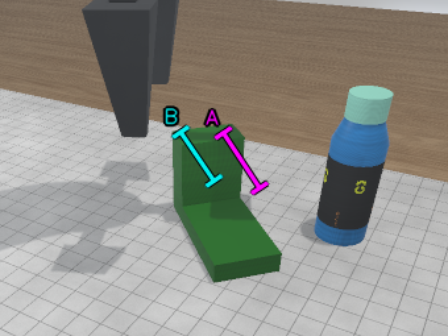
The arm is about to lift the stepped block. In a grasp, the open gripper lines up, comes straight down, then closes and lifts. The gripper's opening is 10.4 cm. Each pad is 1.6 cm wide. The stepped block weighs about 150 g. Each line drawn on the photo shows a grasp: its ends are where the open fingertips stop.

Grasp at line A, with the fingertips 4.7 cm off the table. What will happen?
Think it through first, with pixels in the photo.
Open fingertips: [223, 133] and [259, 188]
Way in: clear.
The fingers overlap it by 2.2 cm from their tips.
Width at the pads: 2.8 cm
Once gripped, the pads press on it head-on.
Weight: about 150 g
Center of mass: [215, 198], 3.2 cm horizontally from the middle of where it's gripped
The pads can hold that.
Answer: It's held firmly, and lifts cleanly.
